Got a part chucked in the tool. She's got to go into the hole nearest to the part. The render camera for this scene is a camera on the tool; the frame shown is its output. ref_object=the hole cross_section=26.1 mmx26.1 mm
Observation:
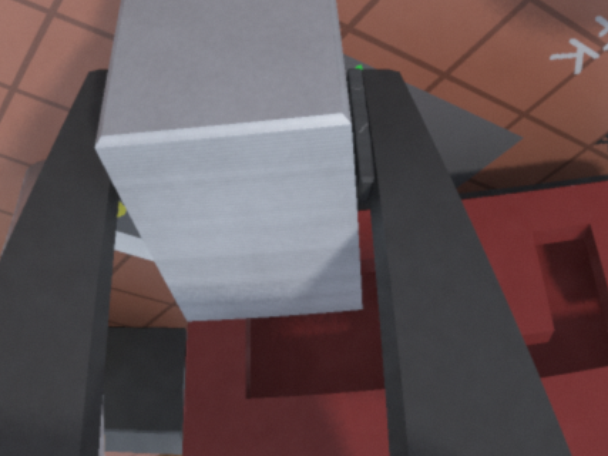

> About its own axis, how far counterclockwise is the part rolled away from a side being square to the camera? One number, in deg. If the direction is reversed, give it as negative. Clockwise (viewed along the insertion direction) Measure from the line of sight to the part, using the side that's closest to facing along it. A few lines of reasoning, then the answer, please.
Across its leading end, its midline runs from (196, 248) to (350, 236)
Square to the camera, that would run from (197, 261) to (347, 223)
So it's rolled about 11° clockwise
=> -11
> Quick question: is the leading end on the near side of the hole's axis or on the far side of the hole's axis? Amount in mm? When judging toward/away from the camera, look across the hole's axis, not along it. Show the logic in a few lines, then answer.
Leading end at (272, 243), hole at (317, 326)
Gap along the axis ≈ 25.3 mm
Pushed straight in, it lands at (289, 310)
Its miss has a component of 21.8 px to the far side
Scale that way ≈ 4.95 px/mm
Offset = 21.8 / 4.95 = 4.4 mm
=> 4.4 mm to the far side
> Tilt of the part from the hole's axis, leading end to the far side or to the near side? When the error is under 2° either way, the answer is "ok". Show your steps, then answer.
If it were straight, the part would be seen about 30° from end-on
It's seen about 30° from end-on
Its tail end leans 30 - 30 = 0°
=> ok
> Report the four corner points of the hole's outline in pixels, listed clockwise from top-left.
(245, 269), (382, 257), (396, 387), (245, 398)
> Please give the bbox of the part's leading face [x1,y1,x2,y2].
[193, 173, 356, 318]
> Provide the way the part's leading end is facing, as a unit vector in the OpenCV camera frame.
[0.16, 0.67, 0.73]
